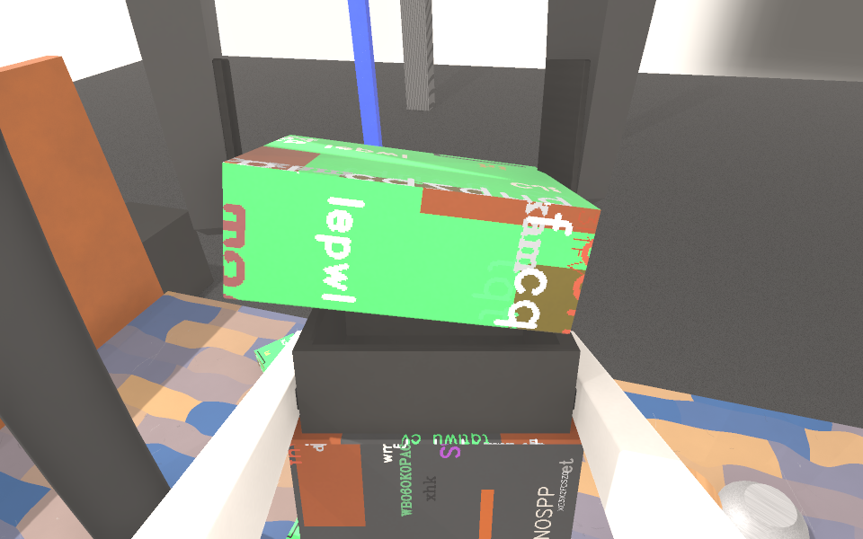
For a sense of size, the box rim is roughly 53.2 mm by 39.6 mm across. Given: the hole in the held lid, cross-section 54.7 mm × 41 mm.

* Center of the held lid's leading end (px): (403, 271)
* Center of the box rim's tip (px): (435, 303)
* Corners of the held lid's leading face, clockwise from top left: (286, 226), (517, 253), (569, 335), (223, 299)
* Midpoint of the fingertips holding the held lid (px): (411, 210)
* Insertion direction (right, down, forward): [0.00, 0.93, 0.38]
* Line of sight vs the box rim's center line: 64 degrees
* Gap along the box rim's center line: 8.3 mm
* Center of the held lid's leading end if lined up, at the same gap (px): (435, 268)
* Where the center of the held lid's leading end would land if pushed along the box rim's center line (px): (404, 306)
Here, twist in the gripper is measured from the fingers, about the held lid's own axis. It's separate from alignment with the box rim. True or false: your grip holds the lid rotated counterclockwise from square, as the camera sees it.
False
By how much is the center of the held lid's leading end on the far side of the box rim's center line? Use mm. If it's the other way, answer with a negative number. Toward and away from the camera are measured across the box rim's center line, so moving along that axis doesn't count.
-1.2
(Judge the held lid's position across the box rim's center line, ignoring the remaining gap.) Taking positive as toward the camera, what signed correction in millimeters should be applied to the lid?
-1.2 mm
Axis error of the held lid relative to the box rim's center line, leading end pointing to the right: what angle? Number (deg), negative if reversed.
-8
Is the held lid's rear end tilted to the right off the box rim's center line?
Yes
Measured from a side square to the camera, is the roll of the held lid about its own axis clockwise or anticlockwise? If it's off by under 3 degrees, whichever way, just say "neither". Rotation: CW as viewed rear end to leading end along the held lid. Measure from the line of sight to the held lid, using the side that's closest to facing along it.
neither
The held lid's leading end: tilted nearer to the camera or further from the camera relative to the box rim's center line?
Nearer
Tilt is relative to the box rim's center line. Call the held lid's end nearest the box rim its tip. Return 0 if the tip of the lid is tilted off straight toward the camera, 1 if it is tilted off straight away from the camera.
0
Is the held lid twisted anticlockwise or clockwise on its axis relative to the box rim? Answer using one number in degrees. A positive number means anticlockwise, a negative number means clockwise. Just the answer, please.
2
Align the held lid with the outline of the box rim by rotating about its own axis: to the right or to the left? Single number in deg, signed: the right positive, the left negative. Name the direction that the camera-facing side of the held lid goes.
-2
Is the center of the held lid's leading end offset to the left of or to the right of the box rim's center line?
Left
